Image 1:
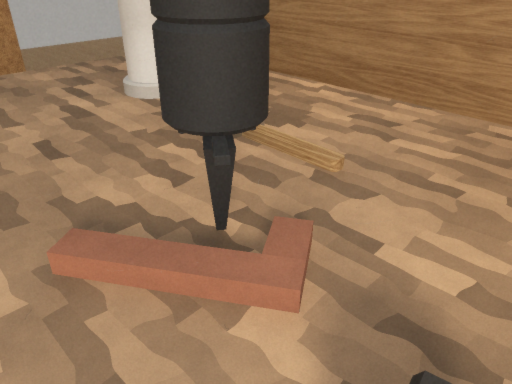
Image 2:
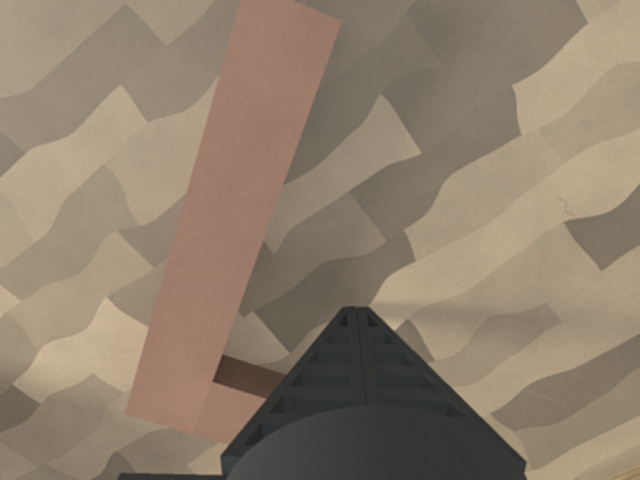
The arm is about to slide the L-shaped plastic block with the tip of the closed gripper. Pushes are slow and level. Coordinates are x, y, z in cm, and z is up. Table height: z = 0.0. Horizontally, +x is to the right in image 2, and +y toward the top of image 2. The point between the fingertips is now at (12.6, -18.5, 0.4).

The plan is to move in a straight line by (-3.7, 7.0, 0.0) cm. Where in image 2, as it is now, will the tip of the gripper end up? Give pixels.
(247, 122)

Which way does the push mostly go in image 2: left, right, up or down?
up

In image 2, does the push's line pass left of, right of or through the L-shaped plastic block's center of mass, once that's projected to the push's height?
Right of it

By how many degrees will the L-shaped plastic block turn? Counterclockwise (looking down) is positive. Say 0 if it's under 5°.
15
